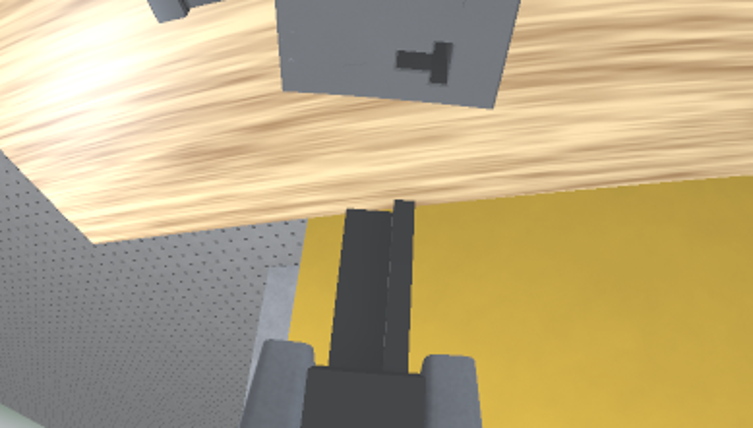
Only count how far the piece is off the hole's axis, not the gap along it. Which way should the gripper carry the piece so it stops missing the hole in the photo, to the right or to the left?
It should carry it to the right.

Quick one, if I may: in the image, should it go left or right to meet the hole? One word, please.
right

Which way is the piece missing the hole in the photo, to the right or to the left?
It's missing it to the left.
